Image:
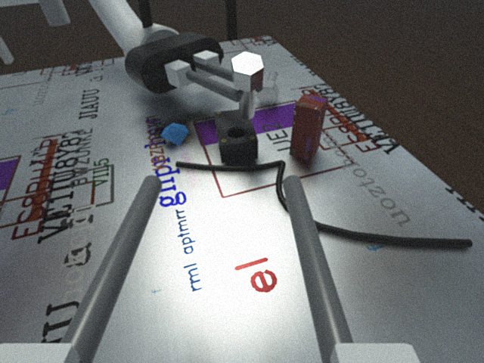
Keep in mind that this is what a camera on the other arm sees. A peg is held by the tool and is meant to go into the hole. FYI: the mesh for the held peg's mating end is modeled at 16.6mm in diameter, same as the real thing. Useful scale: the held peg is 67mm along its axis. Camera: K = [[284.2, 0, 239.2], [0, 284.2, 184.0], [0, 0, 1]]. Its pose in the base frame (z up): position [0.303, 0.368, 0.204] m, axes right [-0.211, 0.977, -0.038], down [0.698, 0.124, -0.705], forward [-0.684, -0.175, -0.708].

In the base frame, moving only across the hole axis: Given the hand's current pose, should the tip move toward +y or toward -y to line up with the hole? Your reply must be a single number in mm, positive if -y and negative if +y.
9
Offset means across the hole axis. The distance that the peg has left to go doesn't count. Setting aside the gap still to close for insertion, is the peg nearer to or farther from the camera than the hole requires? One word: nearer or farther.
farther
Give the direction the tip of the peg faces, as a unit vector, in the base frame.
[-0.29, -0.09, -0.95]
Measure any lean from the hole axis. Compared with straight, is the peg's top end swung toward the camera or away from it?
The top end is swung toward the camera.
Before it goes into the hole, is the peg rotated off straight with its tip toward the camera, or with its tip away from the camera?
It's rotated with its tip away from the camera.
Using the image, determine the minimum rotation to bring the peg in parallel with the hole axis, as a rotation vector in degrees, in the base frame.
[5, -17, 0]
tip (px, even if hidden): [246, 114]
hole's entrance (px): [236, 132]
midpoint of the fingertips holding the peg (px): [249, 92]
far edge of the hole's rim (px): [236, 127]
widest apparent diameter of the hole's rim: 17 px
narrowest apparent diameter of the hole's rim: 10 px
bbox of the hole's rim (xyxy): [227, 127, 244, 137]
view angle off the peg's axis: 41.1°
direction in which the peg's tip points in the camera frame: [0.01, 0.46, 0.89]
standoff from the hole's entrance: 15 mm
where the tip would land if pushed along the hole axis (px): [247, 126]
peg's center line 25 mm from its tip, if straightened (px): [246, 93]
